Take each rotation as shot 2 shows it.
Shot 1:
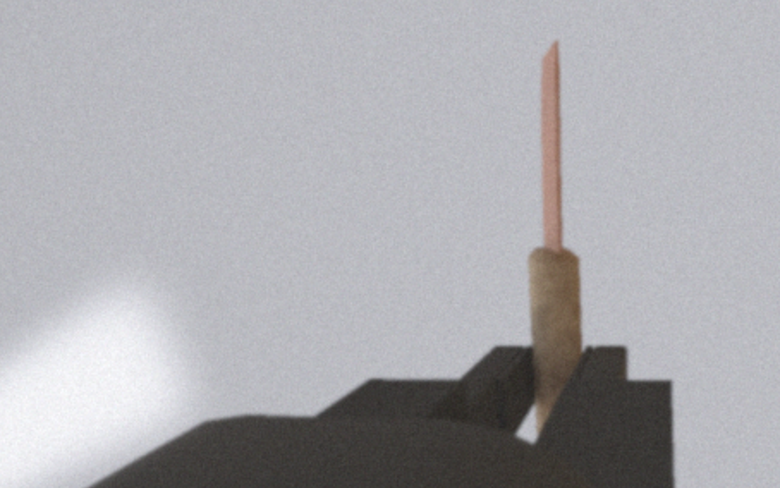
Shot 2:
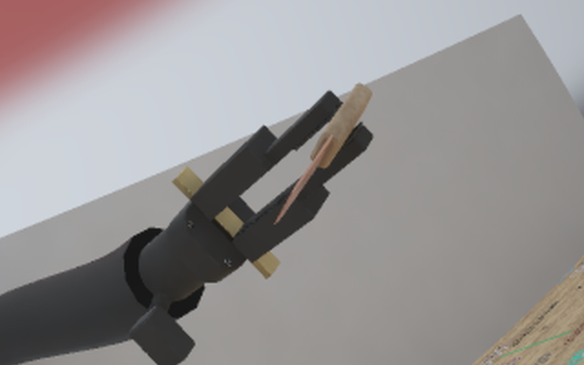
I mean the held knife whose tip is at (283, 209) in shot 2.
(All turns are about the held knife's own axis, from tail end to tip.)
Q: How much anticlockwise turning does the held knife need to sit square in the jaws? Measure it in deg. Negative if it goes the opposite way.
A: -17

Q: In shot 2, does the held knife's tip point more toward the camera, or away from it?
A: toward

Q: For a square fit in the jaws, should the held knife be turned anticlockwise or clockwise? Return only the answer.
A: clockwise
